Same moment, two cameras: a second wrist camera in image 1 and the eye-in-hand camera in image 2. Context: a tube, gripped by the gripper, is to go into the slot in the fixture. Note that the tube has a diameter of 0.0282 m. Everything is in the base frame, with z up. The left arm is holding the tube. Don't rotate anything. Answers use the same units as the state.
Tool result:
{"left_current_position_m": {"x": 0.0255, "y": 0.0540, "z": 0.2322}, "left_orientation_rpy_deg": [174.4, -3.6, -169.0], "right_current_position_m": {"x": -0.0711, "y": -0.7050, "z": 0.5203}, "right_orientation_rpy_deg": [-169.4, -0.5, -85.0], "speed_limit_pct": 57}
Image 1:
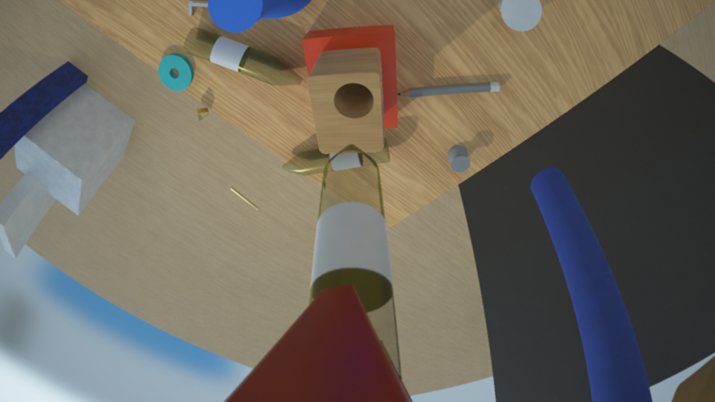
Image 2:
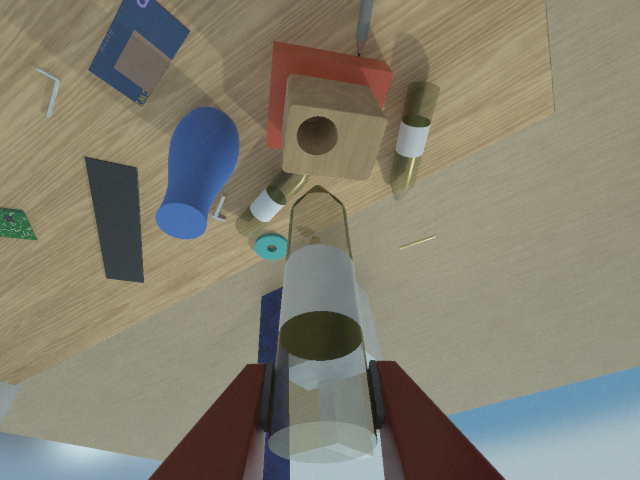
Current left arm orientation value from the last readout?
[174.4, -3.6, -169.0]
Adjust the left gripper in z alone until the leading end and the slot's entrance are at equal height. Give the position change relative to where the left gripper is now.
{"x": 0.0000, "y": 0.0000, "z": -0.0735}
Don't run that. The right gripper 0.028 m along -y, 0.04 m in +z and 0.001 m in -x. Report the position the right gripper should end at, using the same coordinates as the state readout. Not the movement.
{"x": -0.0721, "y": -0.7330, "z": 0.5603}
